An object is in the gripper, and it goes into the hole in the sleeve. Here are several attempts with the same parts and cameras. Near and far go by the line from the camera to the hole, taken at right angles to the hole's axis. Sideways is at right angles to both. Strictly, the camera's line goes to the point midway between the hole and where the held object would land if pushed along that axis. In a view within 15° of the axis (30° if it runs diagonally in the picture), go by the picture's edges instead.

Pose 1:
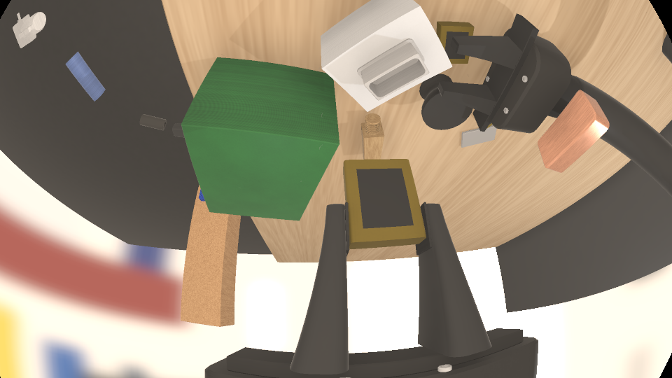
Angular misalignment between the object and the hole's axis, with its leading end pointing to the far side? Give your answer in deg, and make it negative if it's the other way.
0
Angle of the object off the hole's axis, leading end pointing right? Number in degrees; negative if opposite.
0
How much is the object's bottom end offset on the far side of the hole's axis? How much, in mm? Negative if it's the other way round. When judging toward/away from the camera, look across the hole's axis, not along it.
6.1
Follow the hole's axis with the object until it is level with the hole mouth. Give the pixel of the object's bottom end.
[362, 96]

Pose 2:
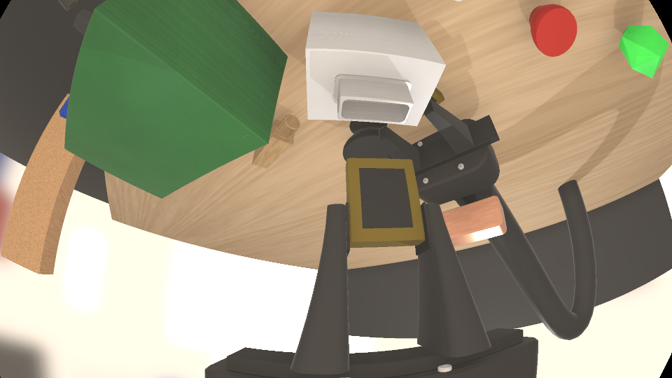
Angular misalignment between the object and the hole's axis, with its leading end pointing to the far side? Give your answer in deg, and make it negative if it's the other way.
0
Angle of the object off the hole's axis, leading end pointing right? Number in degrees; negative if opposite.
0
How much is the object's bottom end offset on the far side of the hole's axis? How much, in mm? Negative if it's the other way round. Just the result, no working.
8.0
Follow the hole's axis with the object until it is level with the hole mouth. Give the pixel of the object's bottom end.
[373, 122]

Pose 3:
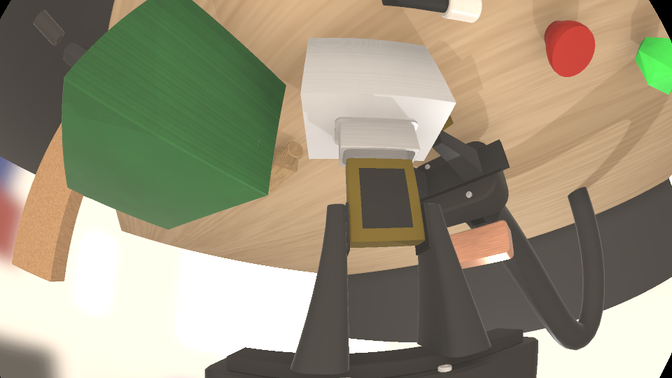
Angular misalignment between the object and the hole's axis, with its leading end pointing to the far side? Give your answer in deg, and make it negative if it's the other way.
0
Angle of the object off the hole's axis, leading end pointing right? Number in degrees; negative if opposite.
0
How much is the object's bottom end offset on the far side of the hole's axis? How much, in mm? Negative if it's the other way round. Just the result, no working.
1.1
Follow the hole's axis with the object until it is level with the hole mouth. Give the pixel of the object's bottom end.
[378, 159]

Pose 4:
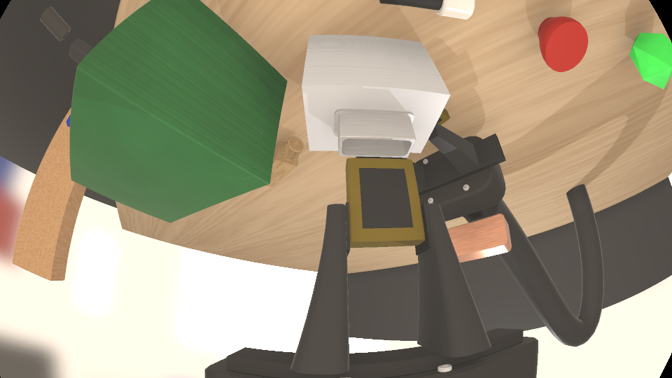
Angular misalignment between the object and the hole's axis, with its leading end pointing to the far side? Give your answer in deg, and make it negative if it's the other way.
0
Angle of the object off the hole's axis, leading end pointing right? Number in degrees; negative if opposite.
0
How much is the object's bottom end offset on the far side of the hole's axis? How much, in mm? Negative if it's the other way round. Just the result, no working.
0.0
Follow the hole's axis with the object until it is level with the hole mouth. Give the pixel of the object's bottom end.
[376, 147]

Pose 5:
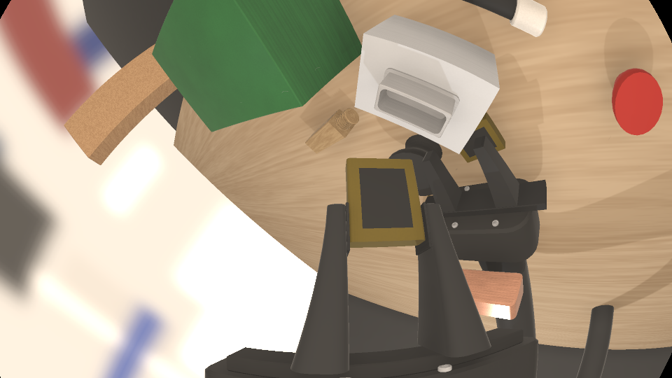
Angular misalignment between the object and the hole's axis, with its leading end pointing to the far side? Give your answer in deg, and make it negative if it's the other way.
-1
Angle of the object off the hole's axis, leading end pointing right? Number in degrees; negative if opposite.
-30
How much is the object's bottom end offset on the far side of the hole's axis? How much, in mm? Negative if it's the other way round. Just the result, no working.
16.4
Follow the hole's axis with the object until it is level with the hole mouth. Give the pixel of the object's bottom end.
[396, 132]

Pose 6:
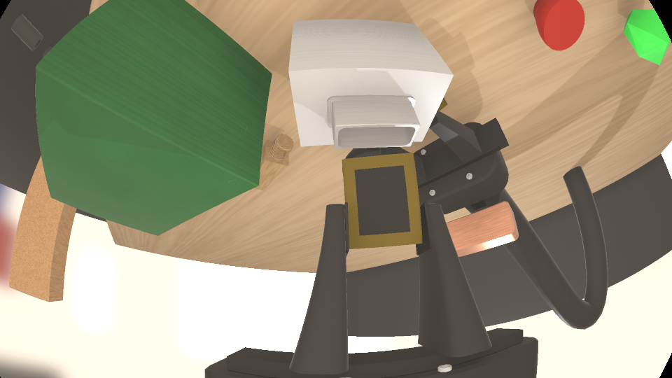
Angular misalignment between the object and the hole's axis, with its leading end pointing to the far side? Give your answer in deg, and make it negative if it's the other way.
-17
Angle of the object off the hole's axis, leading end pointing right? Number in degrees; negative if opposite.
6
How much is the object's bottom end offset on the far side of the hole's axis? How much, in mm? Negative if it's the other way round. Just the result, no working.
5.5
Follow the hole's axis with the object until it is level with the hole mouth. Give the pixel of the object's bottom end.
[374, 145]

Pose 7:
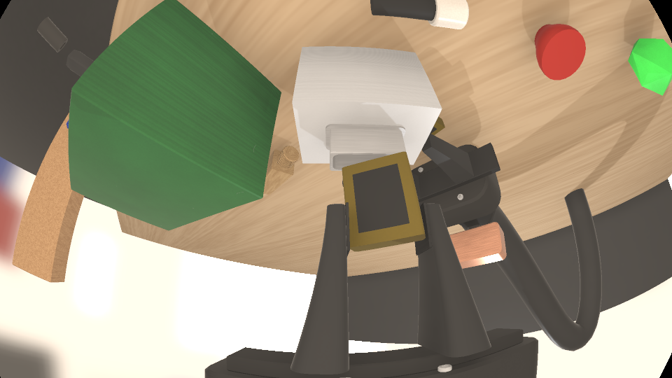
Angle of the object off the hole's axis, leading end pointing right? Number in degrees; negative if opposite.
-3
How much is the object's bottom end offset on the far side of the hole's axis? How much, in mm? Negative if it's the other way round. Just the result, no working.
-4.0
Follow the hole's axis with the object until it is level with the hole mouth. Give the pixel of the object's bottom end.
[374, 157]

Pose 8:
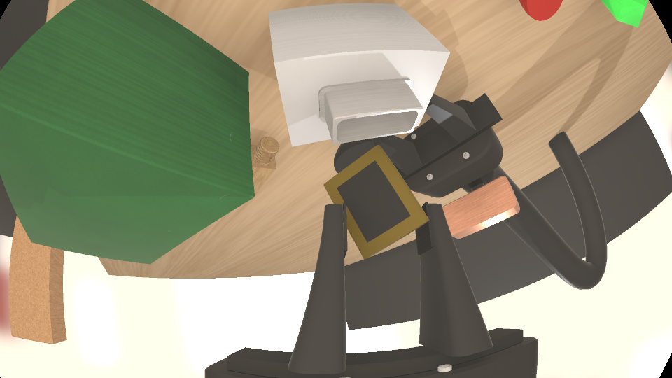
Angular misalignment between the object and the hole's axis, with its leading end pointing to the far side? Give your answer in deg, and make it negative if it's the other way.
-6
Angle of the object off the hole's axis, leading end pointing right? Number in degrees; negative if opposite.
-12
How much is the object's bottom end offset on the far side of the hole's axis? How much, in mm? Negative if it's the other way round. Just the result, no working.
16.0
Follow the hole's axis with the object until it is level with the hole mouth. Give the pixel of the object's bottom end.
[350, 158]
